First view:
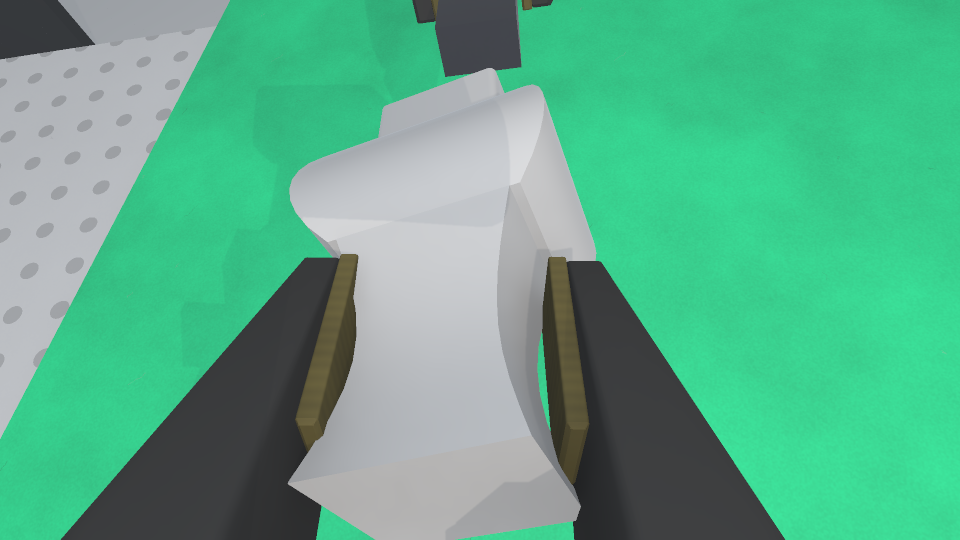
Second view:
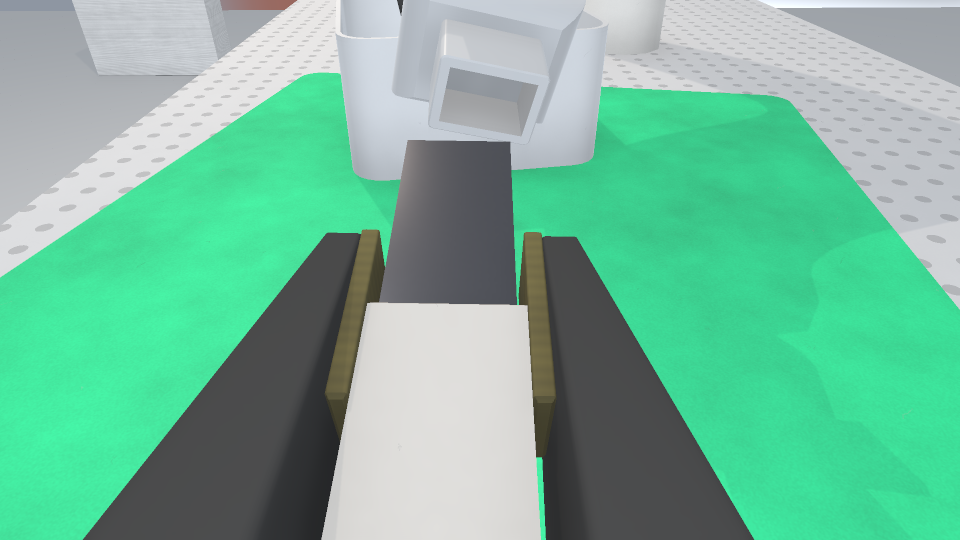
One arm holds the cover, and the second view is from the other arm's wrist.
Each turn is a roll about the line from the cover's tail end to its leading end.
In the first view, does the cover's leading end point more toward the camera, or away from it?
away
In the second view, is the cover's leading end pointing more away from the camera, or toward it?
toward
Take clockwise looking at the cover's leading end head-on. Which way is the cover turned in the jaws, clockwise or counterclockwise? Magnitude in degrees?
clockwise, 21°
